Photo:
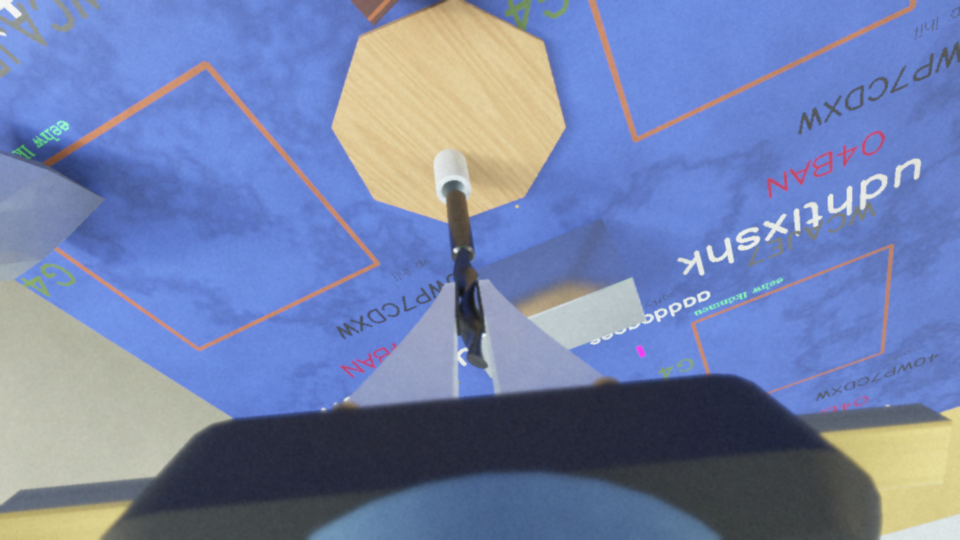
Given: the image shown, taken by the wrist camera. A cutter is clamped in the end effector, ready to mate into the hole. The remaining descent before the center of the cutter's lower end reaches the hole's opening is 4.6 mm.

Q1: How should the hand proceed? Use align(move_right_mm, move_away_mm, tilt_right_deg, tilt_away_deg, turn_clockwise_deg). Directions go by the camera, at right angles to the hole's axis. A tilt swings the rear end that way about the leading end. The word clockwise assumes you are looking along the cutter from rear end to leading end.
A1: align(-0.3, -0.5, 0, 0, 0)
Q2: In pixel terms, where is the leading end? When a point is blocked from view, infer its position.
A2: [455, 197]
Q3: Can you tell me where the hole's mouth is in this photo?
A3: [454, 191]
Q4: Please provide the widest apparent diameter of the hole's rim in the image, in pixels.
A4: 25 px
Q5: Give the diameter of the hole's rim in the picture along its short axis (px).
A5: 21 px
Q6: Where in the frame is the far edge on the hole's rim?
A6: [455, 201]
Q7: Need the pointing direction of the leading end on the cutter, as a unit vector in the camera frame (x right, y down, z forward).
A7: [-0.11, -0.65, 0.76]
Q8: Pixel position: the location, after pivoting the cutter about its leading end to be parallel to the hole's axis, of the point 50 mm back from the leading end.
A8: [467, 275]
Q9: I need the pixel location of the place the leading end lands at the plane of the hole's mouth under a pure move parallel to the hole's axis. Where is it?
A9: [454, 192]
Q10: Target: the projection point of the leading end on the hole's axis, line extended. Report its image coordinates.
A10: [454, 196]
